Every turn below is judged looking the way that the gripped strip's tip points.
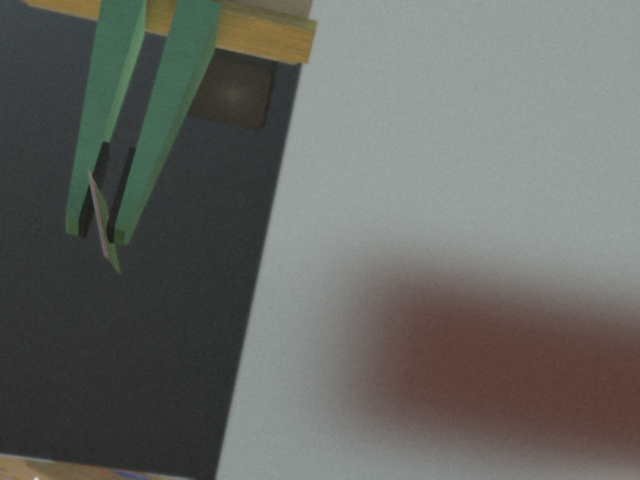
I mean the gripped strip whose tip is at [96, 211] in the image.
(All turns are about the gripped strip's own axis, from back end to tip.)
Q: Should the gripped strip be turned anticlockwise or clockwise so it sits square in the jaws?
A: Anticlockwise
